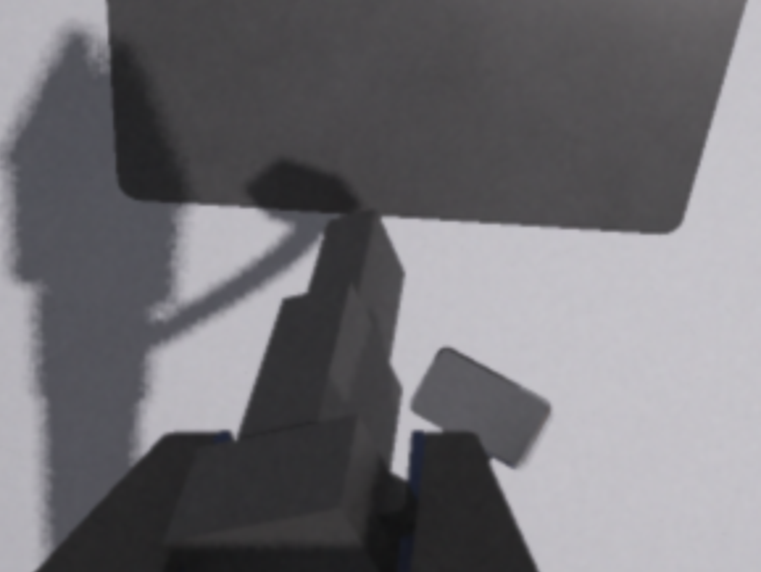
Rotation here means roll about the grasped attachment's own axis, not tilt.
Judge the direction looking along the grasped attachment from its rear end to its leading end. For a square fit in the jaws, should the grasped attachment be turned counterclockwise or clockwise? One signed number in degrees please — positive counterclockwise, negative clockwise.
-16
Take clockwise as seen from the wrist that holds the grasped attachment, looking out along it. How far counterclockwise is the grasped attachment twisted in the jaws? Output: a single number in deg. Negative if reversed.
+16
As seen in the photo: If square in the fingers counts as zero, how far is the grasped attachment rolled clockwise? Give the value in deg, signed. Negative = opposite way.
-16
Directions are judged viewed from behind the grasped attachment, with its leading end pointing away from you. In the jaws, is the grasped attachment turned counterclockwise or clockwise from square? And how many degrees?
16 deg counterclockwise
